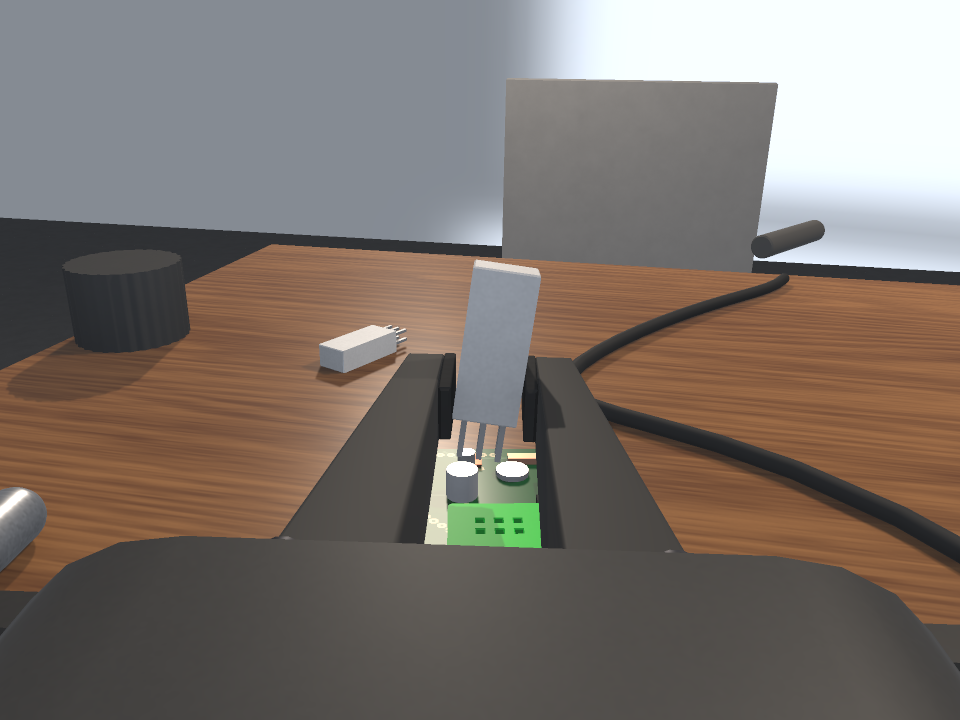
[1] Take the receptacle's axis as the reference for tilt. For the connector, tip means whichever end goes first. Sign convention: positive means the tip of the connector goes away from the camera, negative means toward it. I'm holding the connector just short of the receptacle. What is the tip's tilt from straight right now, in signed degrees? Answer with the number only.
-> -4.7

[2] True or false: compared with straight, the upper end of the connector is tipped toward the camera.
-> False

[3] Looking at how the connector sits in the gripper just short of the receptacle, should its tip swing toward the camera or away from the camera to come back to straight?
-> Its tip should swing 4.7° away from the camera.

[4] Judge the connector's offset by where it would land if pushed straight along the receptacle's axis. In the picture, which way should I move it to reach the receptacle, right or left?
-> right

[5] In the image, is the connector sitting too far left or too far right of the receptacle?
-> Left

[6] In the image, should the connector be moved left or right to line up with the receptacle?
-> Right

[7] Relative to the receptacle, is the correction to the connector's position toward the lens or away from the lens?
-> Toward the lens

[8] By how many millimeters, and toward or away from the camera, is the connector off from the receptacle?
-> 5.7 mm away from the camera.

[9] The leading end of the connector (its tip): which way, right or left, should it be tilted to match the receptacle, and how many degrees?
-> Right, 7.2°

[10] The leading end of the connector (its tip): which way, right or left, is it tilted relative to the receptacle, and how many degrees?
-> Left, 7.2°
